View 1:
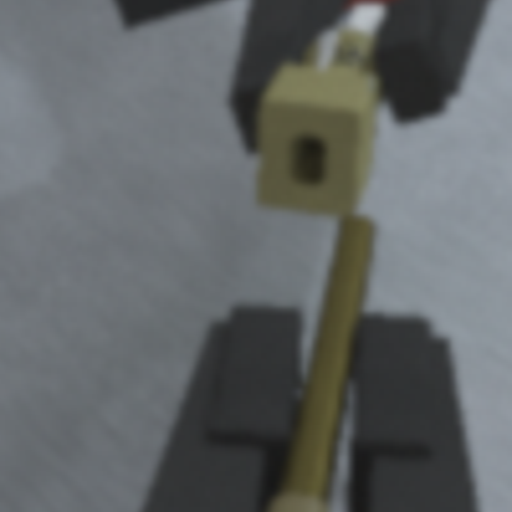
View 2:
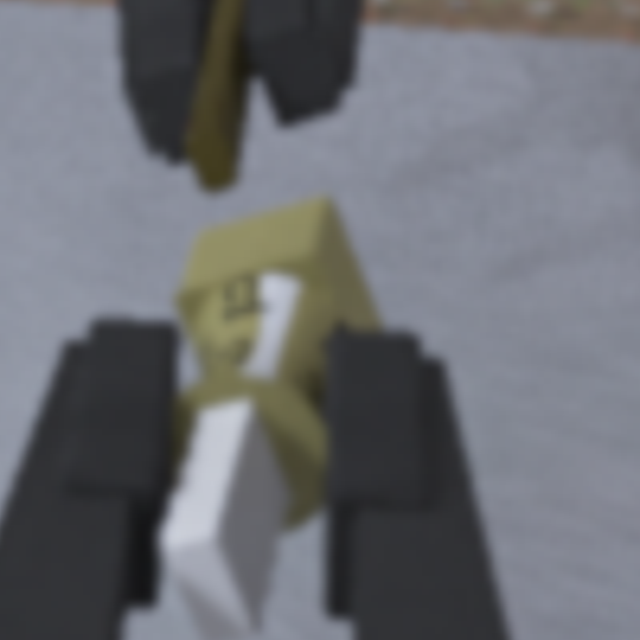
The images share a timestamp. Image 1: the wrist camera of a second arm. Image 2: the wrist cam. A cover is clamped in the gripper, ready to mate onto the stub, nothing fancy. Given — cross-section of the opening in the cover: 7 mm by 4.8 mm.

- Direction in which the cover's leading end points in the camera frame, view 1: [-0.23, 0.35, -0.91]
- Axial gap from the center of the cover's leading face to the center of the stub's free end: 28 mm
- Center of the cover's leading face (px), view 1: [307, 160]
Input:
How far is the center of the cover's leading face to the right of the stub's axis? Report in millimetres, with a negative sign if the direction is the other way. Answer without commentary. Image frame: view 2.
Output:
9
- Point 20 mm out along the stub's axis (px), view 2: [196, 245]
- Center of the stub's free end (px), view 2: [211, 163]
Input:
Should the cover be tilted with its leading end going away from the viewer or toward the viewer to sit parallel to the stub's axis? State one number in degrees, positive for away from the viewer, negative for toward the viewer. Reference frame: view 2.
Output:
3
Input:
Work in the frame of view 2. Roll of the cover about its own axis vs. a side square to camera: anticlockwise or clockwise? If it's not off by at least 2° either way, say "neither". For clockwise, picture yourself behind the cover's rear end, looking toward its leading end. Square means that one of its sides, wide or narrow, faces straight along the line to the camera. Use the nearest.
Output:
Anticlockwise
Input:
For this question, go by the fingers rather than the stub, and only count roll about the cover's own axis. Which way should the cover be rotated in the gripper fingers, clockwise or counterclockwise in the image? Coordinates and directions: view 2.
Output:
Clockwise
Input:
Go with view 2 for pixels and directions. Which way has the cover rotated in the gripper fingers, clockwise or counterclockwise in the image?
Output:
Counterclockwise
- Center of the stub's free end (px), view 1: [356, 240]
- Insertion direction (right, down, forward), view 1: [-0.14, 0.36, -0.92]
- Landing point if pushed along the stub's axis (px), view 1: [280, 260]
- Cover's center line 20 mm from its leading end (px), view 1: [337, 101]
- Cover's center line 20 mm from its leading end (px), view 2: [262, 399]
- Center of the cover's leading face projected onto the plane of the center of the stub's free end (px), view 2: [303, 168]
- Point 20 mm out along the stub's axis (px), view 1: [370, 166]
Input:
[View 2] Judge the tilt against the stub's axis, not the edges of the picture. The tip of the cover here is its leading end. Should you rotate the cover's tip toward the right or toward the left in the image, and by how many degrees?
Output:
Toward the left, 5°
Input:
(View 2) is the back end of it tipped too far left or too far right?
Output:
left
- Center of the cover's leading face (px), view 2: [292, 286]
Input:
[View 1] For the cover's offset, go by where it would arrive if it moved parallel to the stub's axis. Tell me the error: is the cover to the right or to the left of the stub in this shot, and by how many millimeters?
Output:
To the left, 8 millimeters
